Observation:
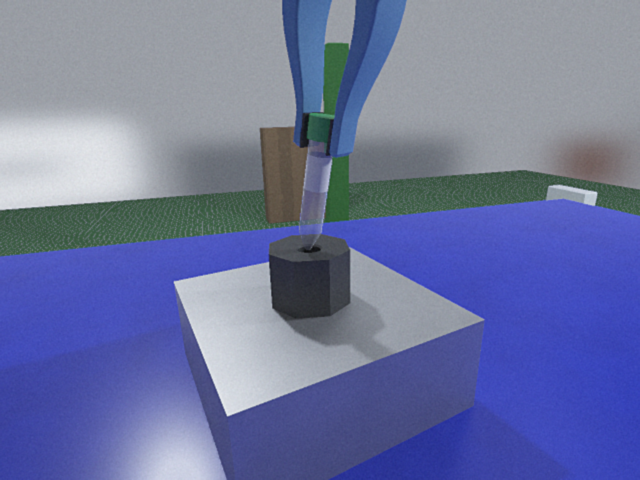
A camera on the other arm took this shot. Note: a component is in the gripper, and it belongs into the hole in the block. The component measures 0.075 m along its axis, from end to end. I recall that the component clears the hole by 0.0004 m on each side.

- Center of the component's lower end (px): [307, 248]
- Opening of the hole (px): [309, 248]
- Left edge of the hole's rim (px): [297, 248]
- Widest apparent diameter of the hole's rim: 23 px
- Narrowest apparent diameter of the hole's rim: 8 px
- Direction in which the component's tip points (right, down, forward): [-0.13, 0.89, 0.43]
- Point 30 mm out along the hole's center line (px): [307, 198]
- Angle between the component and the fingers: 0 deg
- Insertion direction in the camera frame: [0.02, 0.95, 0.32]
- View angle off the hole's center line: 70 deg

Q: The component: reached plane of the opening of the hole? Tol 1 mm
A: Yes
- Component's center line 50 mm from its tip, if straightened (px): [304, 162]
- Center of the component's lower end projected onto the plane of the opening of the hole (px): [307, 249]

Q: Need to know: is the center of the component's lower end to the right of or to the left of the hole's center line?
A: Left

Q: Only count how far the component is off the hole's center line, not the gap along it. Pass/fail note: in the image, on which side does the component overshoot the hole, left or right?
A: Left

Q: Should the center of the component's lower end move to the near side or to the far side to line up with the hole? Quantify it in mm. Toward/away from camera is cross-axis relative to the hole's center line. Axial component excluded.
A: Far side, 2.2 mm

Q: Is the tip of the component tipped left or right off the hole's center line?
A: Left

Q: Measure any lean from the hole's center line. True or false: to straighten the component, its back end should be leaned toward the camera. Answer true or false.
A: false
